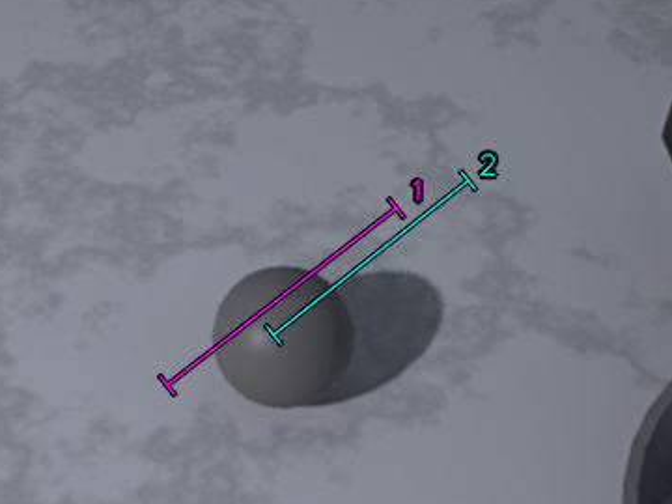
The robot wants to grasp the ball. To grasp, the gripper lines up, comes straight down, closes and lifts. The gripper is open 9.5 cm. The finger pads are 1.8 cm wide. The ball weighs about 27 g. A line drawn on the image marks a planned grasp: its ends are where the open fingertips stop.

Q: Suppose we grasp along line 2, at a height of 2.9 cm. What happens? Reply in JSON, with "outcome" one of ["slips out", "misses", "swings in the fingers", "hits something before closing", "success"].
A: {"outcome": "hits something before closing"}
